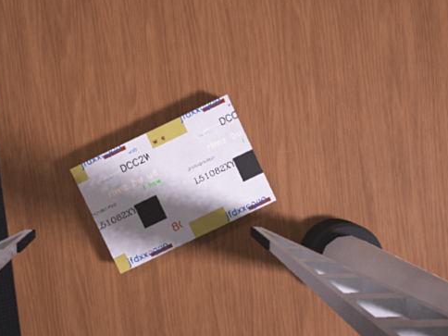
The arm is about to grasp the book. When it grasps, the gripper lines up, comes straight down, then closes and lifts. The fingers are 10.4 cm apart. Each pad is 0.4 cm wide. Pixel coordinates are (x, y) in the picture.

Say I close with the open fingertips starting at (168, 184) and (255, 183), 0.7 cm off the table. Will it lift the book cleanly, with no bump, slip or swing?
No.
